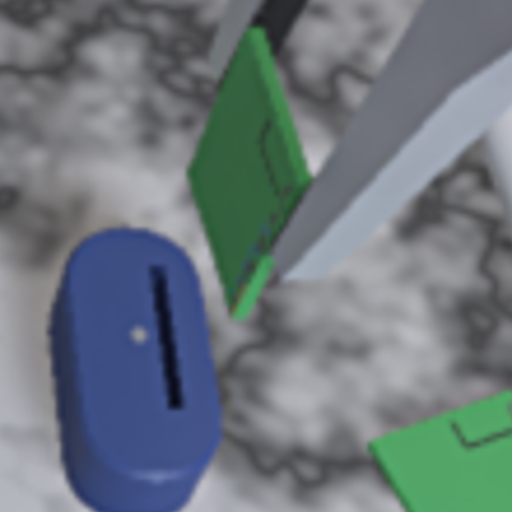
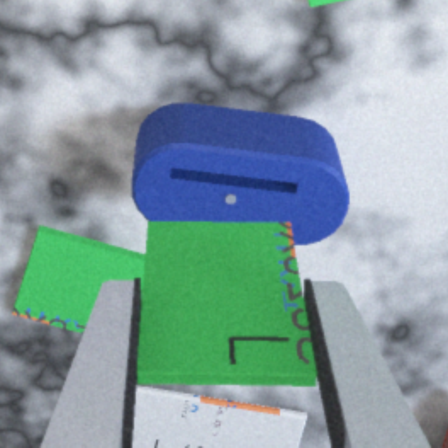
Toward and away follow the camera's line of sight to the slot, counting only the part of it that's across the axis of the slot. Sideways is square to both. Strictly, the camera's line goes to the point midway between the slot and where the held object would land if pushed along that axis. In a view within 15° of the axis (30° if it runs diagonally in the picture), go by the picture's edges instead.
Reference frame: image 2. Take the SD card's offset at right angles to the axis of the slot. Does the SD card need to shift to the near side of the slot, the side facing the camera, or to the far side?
far
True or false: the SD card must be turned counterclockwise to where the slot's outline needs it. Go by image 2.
False
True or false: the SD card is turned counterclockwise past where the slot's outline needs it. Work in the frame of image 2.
True
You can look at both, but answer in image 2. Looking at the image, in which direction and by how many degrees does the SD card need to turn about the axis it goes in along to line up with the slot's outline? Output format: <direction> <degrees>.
clockwise 8
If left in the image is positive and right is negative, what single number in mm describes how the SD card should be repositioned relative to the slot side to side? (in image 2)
-3.1 mm
